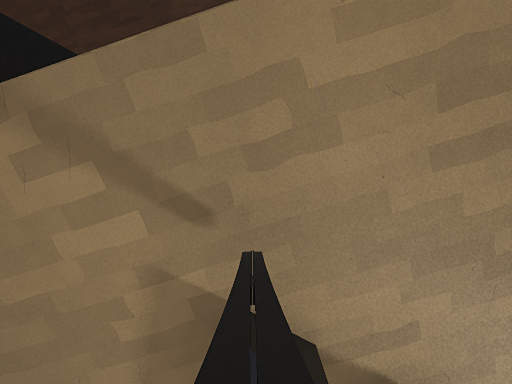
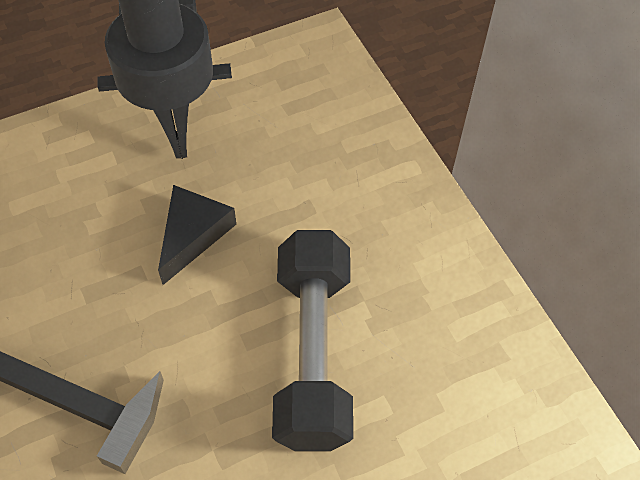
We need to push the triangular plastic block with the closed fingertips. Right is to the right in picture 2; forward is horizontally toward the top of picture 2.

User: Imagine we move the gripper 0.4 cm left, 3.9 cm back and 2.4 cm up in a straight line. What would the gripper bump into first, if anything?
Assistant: Nothing
